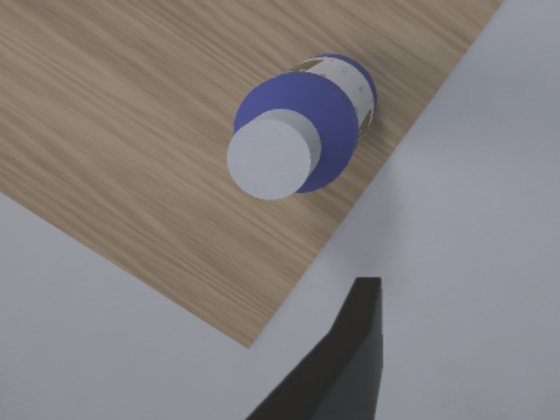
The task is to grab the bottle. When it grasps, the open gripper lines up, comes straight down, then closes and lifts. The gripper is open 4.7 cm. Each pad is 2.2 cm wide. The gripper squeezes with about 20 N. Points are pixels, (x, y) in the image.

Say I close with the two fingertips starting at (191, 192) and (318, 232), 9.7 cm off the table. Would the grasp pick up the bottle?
No
